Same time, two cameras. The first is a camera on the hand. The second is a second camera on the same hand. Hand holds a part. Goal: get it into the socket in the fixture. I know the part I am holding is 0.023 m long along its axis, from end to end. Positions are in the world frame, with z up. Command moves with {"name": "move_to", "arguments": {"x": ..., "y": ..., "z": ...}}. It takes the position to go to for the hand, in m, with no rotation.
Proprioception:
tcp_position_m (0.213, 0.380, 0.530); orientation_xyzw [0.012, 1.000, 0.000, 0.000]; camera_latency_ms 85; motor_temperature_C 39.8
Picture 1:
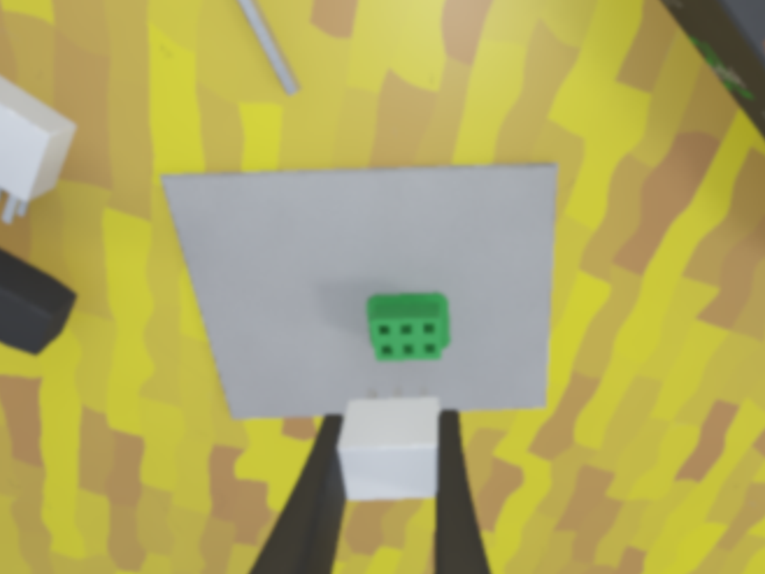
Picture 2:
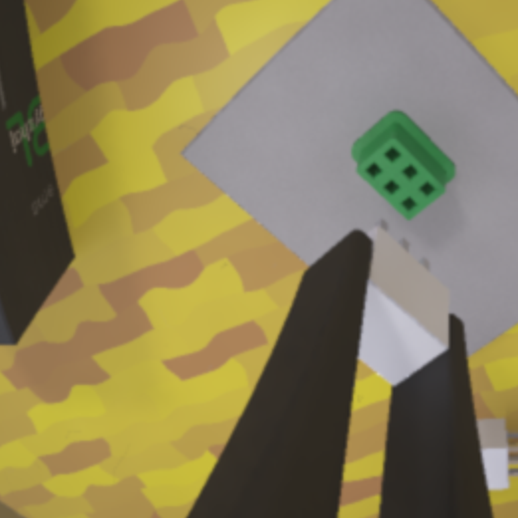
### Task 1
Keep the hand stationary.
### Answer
{"name": "move_to", "arguments": {"x": 0.213, "y": 0.380, "z": 0.530}}
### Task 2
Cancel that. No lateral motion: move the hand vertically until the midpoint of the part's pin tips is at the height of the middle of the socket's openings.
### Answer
{"name": "move_to", "arguments": {"x": 0.213, "y": 0.380, "z": 0.503}}
